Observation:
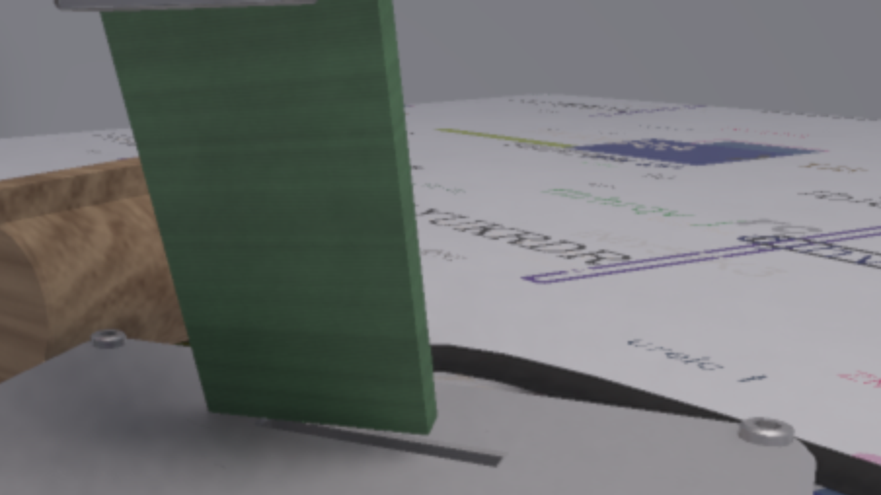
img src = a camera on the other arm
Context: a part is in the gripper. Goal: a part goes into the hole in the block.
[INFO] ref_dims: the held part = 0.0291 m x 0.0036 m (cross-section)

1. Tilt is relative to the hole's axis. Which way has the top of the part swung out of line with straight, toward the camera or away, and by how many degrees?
Toward the camera, 18°
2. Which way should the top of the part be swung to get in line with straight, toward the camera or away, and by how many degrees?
Away from the camera, 18°
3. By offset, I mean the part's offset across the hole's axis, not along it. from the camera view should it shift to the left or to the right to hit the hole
to the right
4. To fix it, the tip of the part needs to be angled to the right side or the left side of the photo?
It needs to be angled to the left side.
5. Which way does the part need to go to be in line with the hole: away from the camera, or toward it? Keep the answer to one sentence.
It needs to go toward the camera.
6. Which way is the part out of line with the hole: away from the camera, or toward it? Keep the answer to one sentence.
It is out of line away from the camera.
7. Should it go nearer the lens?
Yes
